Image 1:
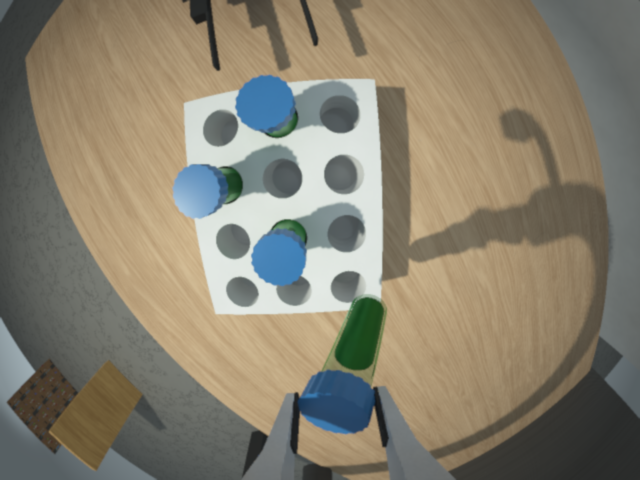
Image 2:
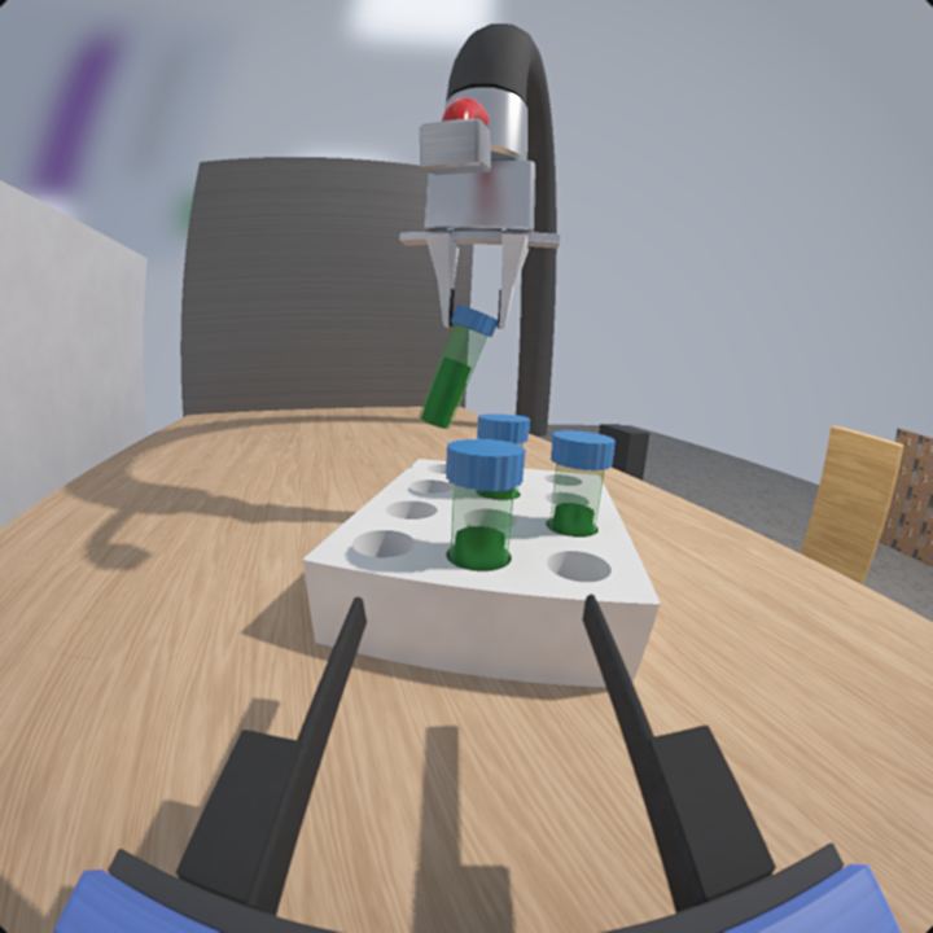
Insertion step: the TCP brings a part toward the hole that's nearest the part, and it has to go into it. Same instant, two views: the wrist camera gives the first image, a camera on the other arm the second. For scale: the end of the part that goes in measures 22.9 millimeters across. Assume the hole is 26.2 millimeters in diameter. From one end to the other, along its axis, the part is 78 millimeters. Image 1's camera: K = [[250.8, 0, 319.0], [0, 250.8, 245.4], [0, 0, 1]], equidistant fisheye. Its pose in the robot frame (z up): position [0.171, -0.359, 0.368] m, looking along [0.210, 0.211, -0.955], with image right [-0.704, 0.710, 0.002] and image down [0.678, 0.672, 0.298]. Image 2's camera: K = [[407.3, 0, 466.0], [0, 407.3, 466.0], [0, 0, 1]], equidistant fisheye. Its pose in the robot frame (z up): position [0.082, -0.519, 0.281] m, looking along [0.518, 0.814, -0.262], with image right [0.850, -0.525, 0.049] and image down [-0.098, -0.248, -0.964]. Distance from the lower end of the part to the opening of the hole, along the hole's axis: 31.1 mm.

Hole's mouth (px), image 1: (348, 287)
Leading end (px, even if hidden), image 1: (368, 309)
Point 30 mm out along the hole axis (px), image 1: (353, 309)
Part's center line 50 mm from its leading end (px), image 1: (350, 366)
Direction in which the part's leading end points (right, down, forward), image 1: [0.33, -0.31, 0.89]
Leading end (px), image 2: (434, 422)
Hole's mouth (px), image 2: (446, 468)
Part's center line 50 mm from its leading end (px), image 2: (461, 352)
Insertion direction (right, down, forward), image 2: [-0.05, 0.96, 0.26]
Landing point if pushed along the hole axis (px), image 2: (432, 467)
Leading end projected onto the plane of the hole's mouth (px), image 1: (361, 286)
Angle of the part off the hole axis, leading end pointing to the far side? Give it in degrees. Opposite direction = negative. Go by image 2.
+3.7
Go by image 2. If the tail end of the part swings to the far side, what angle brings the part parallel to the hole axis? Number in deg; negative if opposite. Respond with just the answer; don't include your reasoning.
+3.7
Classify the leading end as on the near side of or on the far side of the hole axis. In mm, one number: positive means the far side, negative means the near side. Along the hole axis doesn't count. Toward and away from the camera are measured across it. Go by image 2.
+3
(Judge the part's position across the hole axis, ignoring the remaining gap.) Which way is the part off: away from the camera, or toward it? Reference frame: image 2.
away
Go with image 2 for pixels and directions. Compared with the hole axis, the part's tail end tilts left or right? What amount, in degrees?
Right, 18.9 degrees
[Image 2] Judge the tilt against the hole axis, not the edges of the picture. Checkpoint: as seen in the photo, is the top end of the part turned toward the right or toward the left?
right
